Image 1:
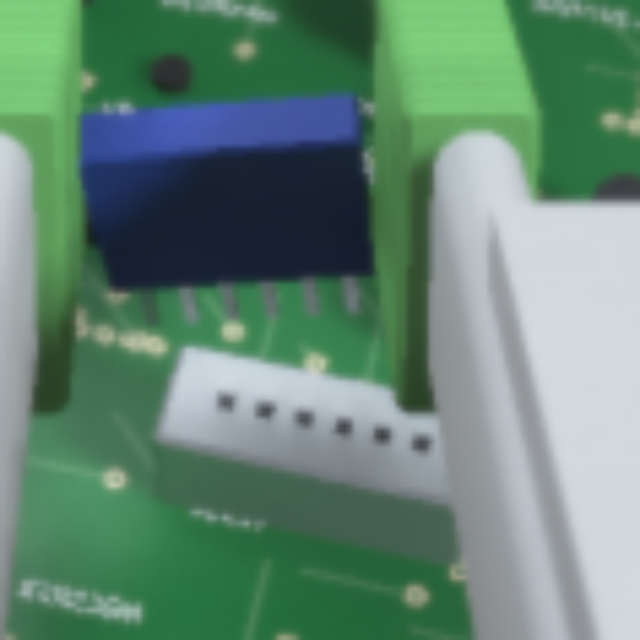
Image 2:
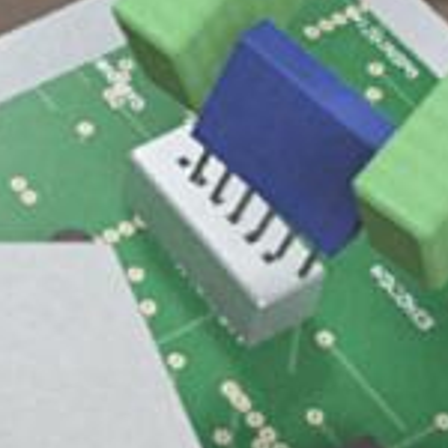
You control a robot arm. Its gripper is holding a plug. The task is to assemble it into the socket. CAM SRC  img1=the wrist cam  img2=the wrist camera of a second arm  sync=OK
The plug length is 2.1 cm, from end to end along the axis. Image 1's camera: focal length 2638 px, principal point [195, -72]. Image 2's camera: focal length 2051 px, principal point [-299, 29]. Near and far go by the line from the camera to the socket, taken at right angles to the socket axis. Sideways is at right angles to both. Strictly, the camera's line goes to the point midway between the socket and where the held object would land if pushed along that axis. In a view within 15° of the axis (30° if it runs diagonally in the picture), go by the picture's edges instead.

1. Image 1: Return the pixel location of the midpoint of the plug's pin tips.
[252, 313]
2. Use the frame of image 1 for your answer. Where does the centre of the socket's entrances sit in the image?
[323, 422]
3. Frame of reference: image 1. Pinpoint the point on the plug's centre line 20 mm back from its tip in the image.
[218, 135]
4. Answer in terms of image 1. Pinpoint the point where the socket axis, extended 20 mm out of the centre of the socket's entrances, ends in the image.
[343, 227]
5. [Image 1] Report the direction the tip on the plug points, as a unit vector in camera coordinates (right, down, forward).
[0.11, 0.62, 0.77]
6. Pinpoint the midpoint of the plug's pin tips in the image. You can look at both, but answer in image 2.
[246, 226]
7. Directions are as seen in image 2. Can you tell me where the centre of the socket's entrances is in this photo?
[225, 208]
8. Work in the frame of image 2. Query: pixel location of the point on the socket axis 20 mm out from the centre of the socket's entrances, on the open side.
[259, 73]
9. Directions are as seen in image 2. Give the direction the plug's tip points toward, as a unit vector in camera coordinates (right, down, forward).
[-0.12, 0.62, 0.78]
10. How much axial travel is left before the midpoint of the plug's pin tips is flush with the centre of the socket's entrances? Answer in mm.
5.9 mm
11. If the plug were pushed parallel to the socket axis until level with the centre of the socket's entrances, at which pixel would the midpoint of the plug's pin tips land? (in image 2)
[236, 263]
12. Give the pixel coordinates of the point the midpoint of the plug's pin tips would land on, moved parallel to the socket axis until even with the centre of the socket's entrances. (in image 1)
[249, 367]
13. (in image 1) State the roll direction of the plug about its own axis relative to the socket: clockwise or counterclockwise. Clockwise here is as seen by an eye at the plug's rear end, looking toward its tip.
counterclockwise
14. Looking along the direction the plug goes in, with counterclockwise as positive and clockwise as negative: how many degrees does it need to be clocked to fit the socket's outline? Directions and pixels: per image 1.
-13°
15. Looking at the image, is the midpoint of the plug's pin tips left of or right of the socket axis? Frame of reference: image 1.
left
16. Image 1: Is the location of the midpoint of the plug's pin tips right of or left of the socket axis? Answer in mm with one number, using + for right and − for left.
-5.0
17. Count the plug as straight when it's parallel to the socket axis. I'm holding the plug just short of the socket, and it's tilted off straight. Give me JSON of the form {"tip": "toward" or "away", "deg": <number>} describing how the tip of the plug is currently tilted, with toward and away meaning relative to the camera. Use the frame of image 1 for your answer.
{"tip": "away", "deg": 6}
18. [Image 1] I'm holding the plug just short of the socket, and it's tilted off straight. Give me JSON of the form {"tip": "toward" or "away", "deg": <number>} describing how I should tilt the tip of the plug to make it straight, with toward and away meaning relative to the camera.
{"tip": "toward", "deg": 6}
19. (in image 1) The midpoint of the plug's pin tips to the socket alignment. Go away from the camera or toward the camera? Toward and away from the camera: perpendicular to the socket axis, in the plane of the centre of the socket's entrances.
toward
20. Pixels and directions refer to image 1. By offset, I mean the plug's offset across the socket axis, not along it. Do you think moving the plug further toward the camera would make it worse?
No
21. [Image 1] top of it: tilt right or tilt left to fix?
right
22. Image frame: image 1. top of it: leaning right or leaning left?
left
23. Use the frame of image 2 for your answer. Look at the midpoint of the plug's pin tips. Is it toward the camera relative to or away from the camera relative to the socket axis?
toward
